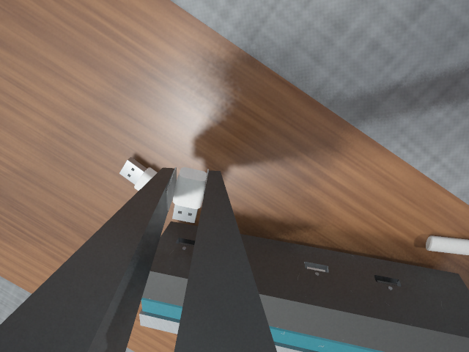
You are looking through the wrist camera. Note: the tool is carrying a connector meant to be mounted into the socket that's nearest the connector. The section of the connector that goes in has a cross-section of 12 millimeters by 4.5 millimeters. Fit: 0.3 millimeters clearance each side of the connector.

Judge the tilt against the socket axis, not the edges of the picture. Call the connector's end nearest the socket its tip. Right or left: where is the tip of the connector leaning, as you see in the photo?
left

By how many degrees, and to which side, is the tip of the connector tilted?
9° to the left

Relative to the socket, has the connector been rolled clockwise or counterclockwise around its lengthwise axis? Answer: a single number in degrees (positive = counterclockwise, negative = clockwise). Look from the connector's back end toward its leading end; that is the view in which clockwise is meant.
11

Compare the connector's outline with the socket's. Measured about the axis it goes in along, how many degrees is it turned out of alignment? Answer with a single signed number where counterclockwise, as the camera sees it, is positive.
+11 degrees

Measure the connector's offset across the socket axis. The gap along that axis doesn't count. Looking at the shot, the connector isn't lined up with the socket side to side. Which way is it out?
Left

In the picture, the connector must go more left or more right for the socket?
More right

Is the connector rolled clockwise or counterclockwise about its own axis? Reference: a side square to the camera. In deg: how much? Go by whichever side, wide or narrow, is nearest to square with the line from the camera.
clockwise, 1°

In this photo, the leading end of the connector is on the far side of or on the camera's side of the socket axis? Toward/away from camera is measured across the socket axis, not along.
camera's side

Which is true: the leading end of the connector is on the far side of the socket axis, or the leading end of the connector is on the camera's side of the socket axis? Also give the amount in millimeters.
camera's side, 2.3 mm

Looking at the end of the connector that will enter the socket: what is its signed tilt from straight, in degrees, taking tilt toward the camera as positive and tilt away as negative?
-7°
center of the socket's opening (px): (187, 242)
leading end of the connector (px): (183, 218)
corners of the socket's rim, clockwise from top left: (178, 237), (199, 241), (196, 247), (175, 243)
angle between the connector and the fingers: 84°
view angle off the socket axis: 50°
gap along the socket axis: 18.4 mm
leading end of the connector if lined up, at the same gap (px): (187, 215)
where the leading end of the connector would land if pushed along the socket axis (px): (184, 245)
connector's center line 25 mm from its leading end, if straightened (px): (183, 177)
